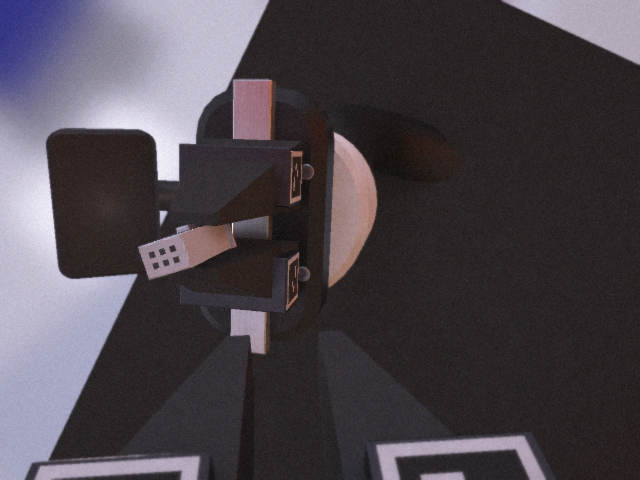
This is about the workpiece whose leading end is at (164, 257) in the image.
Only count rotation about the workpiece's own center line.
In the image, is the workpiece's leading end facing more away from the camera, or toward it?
Toward
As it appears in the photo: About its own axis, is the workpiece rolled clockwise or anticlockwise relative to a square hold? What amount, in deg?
Anticlockwise, 20 deg
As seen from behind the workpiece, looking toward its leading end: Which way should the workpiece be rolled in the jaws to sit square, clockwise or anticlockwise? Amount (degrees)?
Anticlockwise, 20 deg
